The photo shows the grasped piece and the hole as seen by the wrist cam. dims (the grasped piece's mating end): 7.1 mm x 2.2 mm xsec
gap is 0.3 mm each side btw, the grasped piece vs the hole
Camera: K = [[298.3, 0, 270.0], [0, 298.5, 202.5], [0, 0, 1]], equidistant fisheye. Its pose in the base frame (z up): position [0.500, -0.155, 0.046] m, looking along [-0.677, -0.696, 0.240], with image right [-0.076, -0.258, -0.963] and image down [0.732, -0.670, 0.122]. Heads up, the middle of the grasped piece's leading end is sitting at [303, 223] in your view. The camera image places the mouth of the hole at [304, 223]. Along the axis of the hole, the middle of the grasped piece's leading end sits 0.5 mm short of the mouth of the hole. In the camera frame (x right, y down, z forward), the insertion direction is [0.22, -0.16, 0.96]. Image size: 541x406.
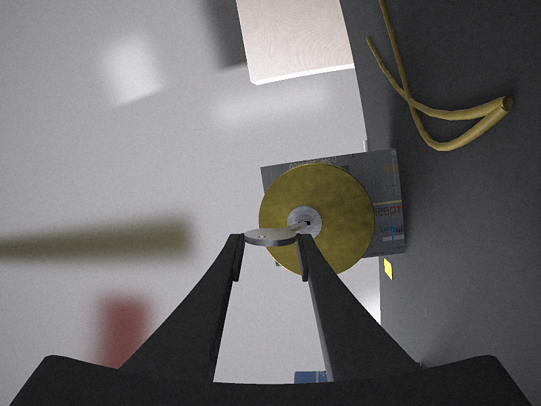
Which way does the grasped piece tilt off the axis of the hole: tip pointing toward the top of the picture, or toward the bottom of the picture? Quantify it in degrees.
2 degrees down

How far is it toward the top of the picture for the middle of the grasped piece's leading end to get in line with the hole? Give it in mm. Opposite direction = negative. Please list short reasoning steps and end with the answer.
Tip at [303, 223], hole at [304, 223]
Gap along the axis ≈ 0.5 mm
Pushed straight in, it lands at [303, 223]
Its miss has a component of 0.2 px toward the top of the picture
Scale that way ≈ 1.51 px/mm
Offset = 0.2 / 1.51 = 0.1 mm
Answer: -0.1

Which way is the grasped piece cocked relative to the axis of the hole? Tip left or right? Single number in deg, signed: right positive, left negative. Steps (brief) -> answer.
Tip at [303, 223]
50 mm back along its center line: [262, 239]
If it were straight, that would be at [292, 246]
The difference has a component of 31.3 px left
At about 1.99 px/mm, that's 31.3 / 1.99 = 15.7 mm
Its tail end leans asin(15.7 / 50) = 18° that way, so its tip points right
Answer: +18

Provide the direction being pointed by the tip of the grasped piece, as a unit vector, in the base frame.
[-0.69, -0.65, -0.31]

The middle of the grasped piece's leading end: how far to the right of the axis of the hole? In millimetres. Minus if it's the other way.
-0.3

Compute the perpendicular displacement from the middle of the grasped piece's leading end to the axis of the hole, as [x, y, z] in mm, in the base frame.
[0.1, -0.2, -0.3]

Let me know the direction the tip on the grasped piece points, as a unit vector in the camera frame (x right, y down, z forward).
[0.51, -0.11, 0.85]

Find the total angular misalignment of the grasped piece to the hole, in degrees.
18
